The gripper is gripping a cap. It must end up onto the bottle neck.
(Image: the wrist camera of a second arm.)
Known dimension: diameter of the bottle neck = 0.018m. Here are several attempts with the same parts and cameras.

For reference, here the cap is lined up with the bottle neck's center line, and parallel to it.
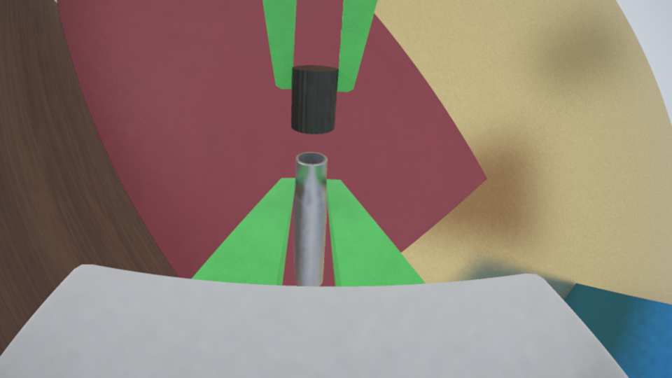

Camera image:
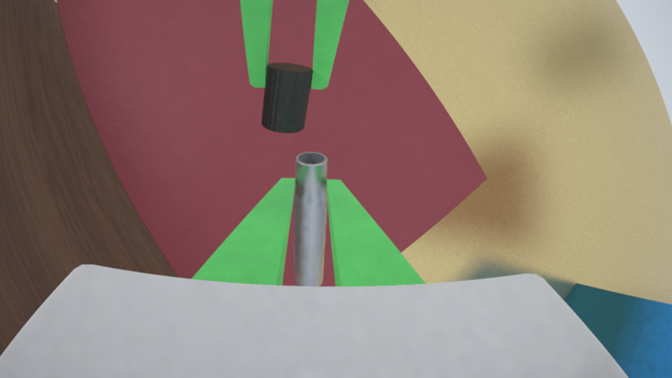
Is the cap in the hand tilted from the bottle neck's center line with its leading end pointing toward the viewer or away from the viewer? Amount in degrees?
2 deg away
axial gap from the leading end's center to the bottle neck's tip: 18.9 mm

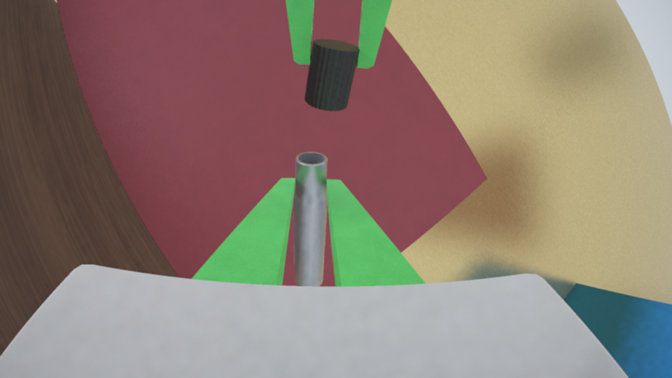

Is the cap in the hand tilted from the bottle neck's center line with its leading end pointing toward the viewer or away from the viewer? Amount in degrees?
10 deg away
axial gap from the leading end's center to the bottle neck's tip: 31.4 mm

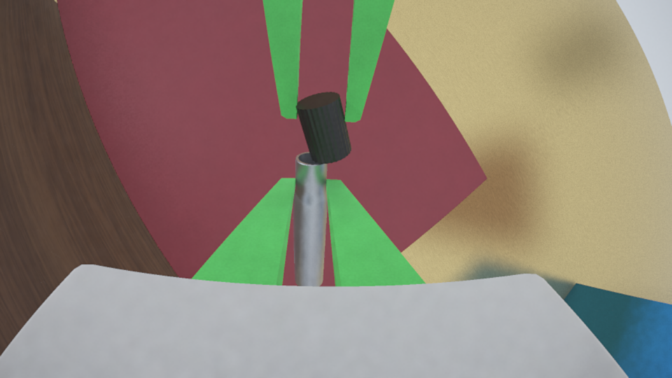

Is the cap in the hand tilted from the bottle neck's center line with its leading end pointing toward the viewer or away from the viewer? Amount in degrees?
6 deg away
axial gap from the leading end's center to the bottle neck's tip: 3.6 mm

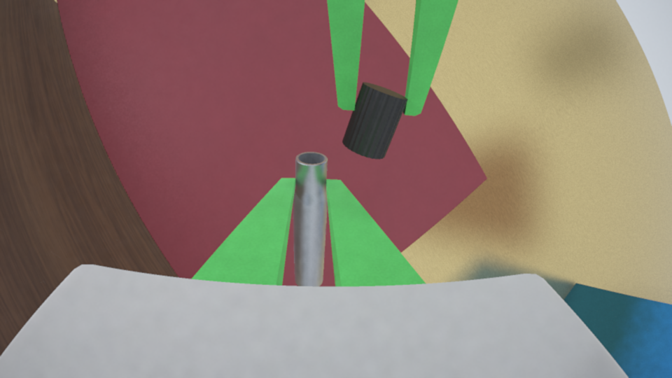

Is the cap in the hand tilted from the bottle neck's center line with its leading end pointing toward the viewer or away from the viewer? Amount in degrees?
2 deg toward
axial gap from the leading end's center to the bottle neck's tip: 12.3 mm

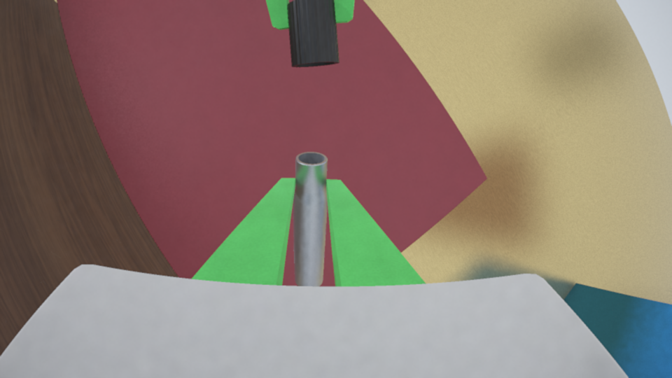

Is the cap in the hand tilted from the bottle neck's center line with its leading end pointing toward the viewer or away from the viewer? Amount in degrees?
12 deg toward
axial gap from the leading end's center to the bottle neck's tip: 52.0 mm

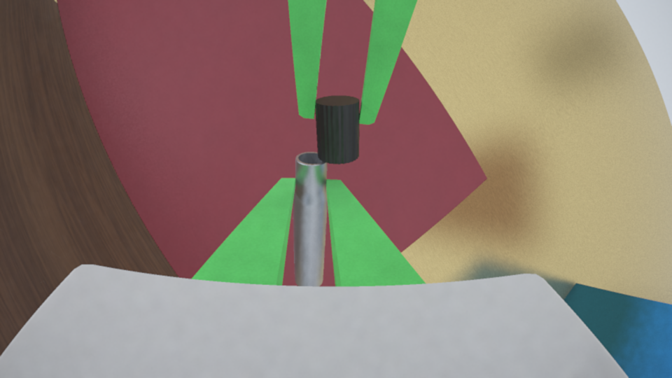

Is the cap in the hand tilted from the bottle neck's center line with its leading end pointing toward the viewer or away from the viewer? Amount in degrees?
0 deg
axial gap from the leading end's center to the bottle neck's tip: 2.0 mm

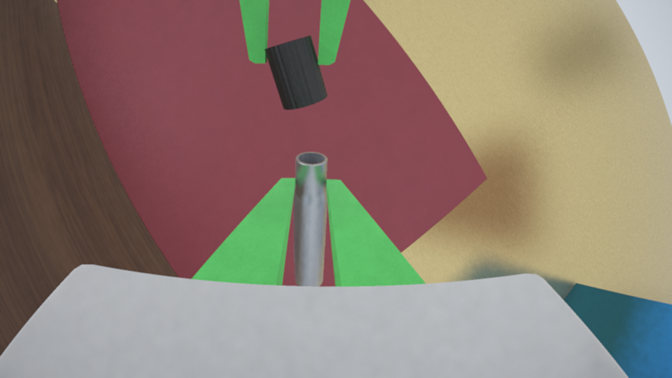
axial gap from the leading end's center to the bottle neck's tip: 33.0 mm
